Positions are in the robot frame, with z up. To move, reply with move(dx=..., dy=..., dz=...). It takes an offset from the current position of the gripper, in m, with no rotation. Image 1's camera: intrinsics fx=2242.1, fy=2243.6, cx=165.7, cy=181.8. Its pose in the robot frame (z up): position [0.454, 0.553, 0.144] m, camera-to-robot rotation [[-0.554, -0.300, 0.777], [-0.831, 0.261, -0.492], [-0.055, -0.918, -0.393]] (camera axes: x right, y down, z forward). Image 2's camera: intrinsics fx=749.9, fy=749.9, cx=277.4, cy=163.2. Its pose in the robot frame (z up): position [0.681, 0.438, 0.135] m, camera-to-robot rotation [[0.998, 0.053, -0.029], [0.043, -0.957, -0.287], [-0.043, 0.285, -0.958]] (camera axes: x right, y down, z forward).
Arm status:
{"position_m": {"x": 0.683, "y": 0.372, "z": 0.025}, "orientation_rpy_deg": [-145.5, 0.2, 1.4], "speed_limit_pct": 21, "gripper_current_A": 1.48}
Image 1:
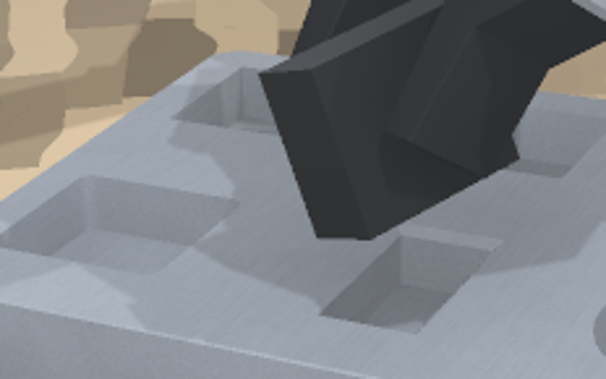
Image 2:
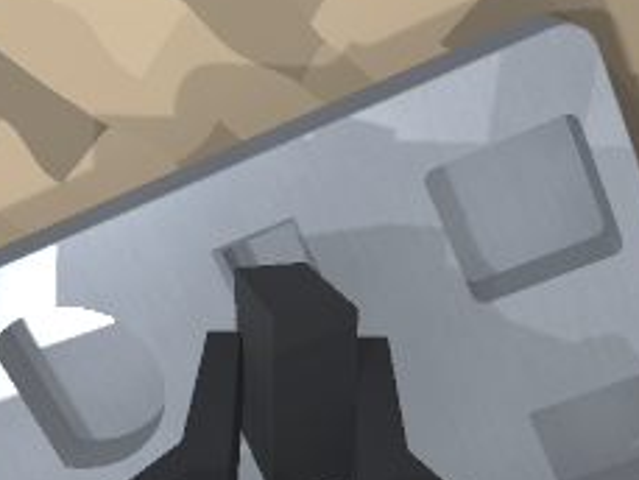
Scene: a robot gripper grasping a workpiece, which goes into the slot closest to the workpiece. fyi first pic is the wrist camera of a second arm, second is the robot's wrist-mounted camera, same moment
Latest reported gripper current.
1.48 A
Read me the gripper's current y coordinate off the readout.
0.372 m
